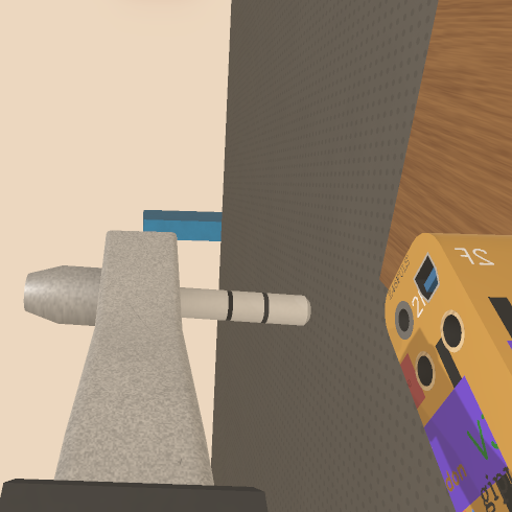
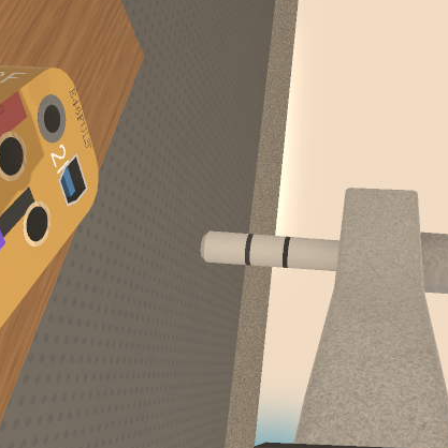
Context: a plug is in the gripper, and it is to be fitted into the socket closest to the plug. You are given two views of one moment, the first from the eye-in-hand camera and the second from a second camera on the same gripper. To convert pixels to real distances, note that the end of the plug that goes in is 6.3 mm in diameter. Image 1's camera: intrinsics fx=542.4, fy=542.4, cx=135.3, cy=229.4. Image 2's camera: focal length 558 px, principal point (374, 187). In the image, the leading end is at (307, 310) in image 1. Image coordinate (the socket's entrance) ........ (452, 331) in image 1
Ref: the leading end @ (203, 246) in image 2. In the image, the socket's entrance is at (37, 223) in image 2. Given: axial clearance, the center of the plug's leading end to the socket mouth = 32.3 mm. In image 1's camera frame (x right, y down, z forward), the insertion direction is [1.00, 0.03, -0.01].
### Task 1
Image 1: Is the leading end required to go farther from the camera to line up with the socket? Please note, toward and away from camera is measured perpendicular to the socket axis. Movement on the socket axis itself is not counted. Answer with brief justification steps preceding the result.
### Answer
Image 1: leading end at (307, 310), socket at (452, 331)
Image 2: leading end at (203, 246), socket at (37, 223)
Let g be the gap along the axis, d the offset away from image 1's camera, and s the offset downward in image 1
s ≈ -3.3 mm
In image 1 it looks 26.5 mm out along the axis: 0.87 g + 0.49 d + 0.01 s = 26.5
In image 2 it looks 3.1 mm across the axis (down is positive): -1.0 d + 0.02 s = 3.1
Solving: g = 32.3 mm, d = -3.2 mm
=> yes

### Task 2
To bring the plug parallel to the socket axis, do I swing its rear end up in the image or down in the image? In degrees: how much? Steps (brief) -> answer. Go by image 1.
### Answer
Leading end at (307, 310)
50 mm back along its center line: (72, 295)
If it were straight, that would be at (72, 303)
The difference has a component of 8.1 px up in the image
At about 4.75 px/mm, that's 8.1 / 4.75 = 1.7 mm
Its rear end leans asin(1.7 / 50) = 2° that way, so its leading end points down in the image
=> down, 2°

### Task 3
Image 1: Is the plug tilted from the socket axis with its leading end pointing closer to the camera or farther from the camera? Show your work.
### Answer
If it were straight, the plug would be seen about 73° from end-on
It's seen about 71° from end-on
Its rear end leans 73 - 71 = 2° closer to the camera, so its leading end points farther from the camera
=> farther

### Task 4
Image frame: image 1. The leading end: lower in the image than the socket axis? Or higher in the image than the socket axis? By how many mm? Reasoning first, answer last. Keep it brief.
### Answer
Leading end at (307, 310), socket at (452, 331)
Gap along the axis ≈ 32.3 mm
Pushed straight in, it lands at (459, 315)
Its miss has a component of 15.7 px up in the image
Scale that way ≈ 4.74 px/mm
Offset = 15.7 / 4.74 = 3.3 mm
=> higher, 3.3 mm

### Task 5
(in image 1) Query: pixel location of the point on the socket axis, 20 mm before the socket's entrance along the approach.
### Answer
(359, 328)

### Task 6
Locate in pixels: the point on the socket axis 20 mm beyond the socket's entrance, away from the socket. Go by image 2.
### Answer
(137, 228)

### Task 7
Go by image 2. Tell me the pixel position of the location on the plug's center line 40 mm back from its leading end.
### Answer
(399, 260)

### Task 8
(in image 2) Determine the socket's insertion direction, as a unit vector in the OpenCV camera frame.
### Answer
[-1.00, -0.04, 0.00]

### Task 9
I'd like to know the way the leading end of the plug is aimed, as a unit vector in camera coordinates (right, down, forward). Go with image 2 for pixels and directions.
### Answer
[-1.00, -0.08, -0.03]

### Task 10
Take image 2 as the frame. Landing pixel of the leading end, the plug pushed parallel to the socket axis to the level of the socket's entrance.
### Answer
(45, 239)
